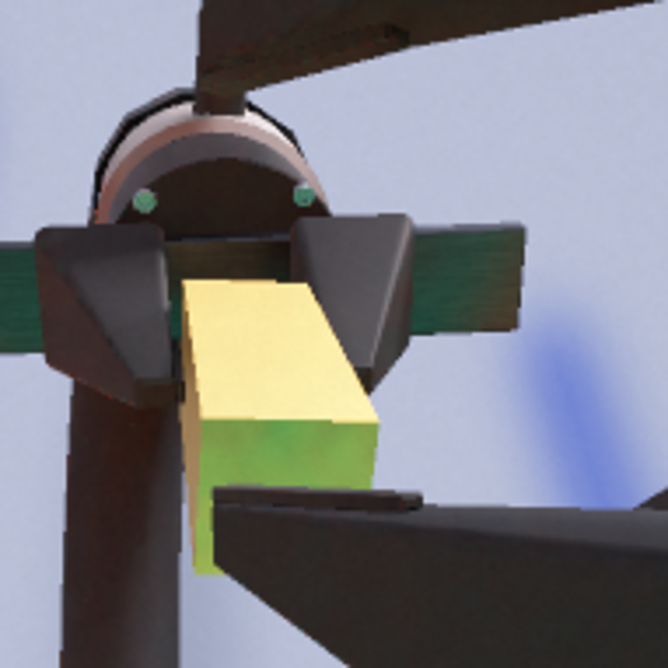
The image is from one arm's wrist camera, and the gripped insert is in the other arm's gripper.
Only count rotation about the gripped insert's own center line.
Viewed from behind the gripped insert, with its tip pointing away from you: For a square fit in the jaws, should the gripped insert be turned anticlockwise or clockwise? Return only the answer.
clockwise

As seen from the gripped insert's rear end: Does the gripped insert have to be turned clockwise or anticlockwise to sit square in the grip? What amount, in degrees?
clockwise, 5°

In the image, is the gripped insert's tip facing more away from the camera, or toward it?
toward
